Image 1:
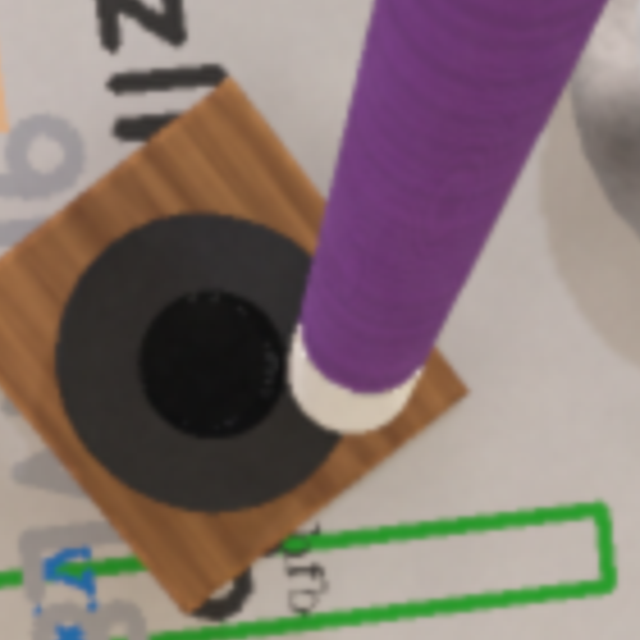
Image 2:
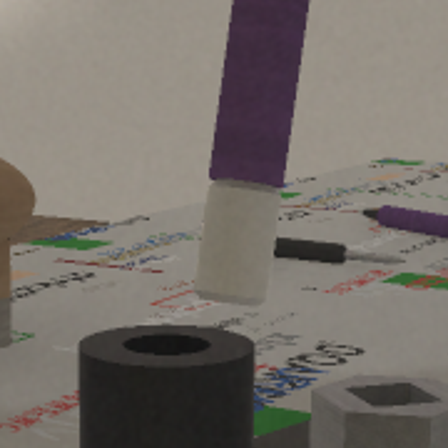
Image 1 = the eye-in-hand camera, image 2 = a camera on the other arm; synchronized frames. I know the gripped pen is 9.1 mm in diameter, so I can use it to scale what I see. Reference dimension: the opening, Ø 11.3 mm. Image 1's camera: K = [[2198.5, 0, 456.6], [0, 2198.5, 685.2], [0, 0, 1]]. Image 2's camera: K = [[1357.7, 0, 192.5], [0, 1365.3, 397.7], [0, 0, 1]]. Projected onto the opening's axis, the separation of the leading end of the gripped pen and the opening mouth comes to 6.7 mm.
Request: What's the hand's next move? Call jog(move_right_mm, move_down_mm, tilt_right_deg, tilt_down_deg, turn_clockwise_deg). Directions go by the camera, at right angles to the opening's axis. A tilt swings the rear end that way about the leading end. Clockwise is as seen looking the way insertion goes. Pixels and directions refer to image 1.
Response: jog(-9.9, -0.6, 0, 13, 0)
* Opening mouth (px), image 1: (213, 365)
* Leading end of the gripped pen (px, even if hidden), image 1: (350, 374)
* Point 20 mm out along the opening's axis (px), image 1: (220, 368)
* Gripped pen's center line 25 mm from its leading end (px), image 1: (382, 287)
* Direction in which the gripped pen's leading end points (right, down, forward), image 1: [-0.13, 0.08, 0.99]
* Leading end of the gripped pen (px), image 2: (229, 302)
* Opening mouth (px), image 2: (166, 344)
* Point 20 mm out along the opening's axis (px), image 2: (166, 186)
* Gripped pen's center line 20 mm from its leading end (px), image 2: (252, 137)
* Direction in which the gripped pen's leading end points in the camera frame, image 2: [-0.14, 0.99, 0.09]
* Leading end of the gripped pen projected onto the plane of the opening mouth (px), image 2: (228, 356)
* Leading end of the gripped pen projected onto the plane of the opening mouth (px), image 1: (342, 373)
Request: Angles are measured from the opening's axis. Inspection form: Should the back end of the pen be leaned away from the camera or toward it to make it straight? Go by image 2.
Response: The back end should be leaned 10.9° toward the camera.
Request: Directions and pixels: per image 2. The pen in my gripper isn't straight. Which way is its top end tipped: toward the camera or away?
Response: Away from the camera.
